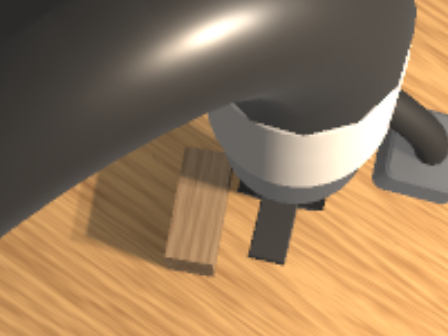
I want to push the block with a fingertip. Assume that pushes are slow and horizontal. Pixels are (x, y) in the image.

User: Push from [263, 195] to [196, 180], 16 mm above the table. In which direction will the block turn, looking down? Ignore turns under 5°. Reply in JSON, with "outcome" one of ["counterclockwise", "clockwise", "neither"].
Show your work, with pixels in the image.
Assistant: In the image, it goes mostly left.
The center of mass is at [199, 212].
The push's line passes above the center of mass.
Pushing left, above the center of mass, turns it counterclockwise.
Answer: {"outcome": "counterclockwise"}
